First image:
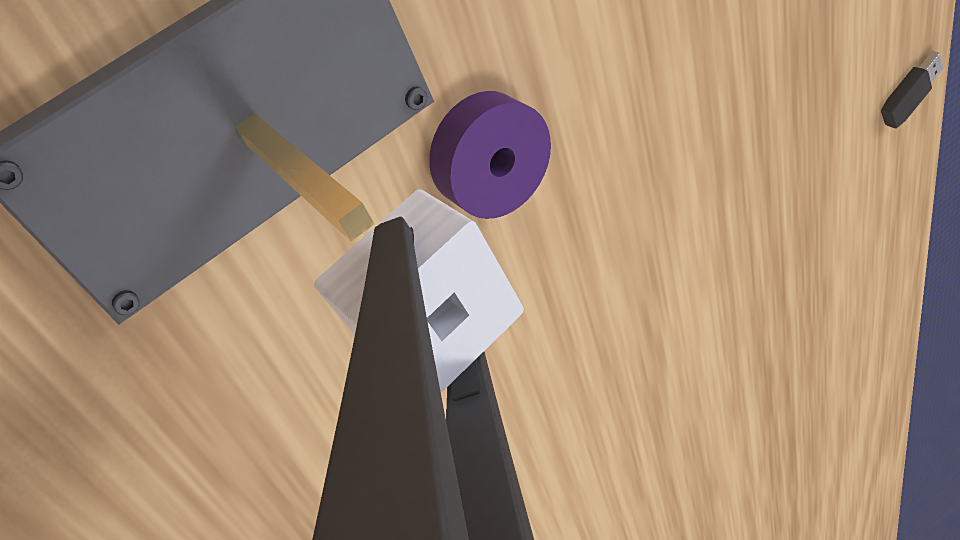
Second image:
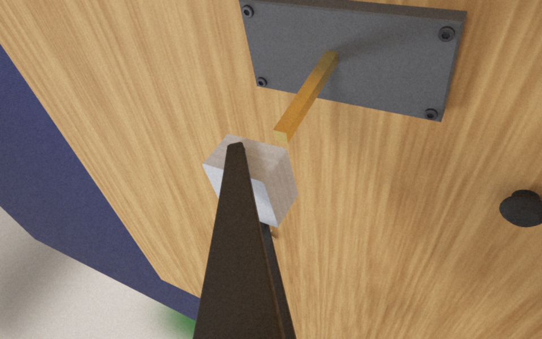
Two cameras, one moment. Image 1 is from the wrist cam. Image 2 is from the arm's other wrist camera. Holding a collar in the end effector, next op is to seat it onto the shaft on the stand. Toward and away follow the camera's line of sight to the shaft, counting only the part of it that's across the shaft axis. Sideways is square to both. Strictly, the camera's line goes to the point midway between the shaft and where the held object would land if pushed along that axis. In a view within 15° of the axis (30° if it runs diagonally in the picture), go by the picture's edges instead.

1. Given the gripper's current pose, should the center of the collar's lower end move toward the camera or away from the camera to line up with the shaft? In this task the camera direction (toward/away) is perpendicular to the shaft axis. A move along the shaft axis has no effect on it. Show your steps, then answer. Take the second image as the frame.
The second image: leading end at (263, 164), shaft at (280, 136)
The first image: leading end at (398, 278), shaft at (356, 222)
Let g be the gap along the axis, d the offset away from the second image's camera, and s the offset to the right in the second image
s ≈ 0.4 mm
In the second image it looks 13.2 mm out along the axis: 0.79 g + 0.61 d = 13.2
In the first image it looks 13.6 mm out along the axis: 0.6 g - 0.57 d - 0.56 s = 13.6
Solving: g = 19.5 mm, d = -3.7 mm
Answer: Away

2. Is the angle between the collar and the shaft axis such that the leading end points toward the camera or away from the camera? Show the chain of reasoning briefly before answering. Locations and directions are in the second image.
If it were straight, the collar would be seen about 57° from end-on
It's seen about 59° from end-on
Its tail end leans 59 - 57 = 2° away from the camera, so its leading end points toward the camera
Answer: Toward

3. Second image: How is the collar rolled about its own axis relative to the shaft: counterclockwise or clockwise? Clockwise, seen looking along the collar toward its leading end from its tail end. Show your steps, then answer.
Across its leading end, its midline runs from (235, 157) to (293, 173)
Matched to the shaft, that would run from (235, 155) to (293, 175)
So it's rolled about 4° counterclockwise
Answer: Counterclockwise

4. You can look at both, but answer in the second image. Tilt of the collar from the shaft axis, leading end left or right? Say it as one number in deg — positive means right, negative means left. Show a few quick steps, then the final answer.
Leading end at (263, 164)
10 mm back along its center line: (250, 182)
If it were straight, that would be at (251, 183)
The difference has a component of 1.2 px left
At about 2.56 px/mm, that's 1.2 / 2.56 = 0.5 mm
Its tail end leans asin(0.5 / 10) = 3° that way, so its leading end points right
Answer: 3

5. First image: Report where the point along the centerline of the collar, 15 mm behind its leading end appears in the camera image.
(441, 311)

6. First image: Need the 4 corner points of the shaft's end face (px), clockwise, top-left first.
(338, 220), (362, 202), (374, 224), (351, 241)

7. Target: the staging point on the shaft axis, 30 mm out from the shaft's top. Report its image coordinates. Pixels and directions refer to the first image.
(428, 285)

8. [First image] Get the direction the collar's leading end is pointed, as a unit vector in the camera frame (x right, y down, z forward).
[-0.60, -0.40, 0.69]

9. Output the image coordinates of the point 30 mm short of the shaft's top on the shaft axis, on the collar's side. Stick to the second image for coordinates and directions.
(247, 187)

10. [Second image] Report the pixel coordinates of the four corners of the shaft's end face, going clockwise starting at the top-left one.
(272, 129), (286, 133), (287, 143), (274, 140)

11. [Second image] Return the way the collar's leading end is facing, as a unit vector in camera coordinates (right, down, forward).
[0.49, -0.70, 0.52]

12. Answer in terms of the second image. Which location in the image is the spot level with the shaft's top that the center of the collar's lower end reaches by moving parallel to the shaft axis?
(284, 132)

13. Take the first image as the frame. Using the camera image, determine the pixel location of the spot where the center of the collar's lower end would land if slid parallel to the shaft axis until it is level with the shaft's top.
(354, 238)
